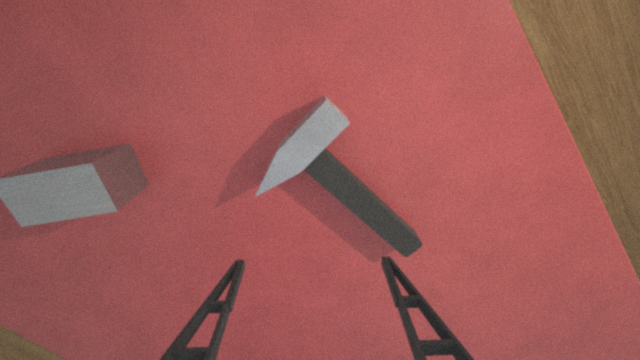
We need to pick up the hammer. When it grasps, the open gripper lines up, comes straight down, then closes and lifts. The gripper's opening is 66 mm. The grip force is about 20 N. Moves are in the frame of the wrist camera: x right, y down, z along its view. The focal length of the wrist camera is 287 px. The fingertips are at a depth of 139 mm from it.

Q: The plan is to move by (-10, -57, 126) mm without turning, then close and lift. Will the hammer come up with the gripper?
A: No.

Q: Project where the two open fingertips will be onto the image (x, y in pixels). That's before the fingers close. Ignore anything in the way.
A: (269, 161) and (341, 160)

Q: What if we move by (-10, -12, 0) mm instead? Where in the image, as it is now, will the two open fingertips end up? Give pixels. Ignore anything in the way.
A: (224, 237) and (361, 235)

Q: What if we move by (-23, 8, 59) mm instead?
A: (233, 249) and (329, 247)

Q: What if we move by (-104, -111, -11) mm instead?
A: (2, 18) and (154, 18)
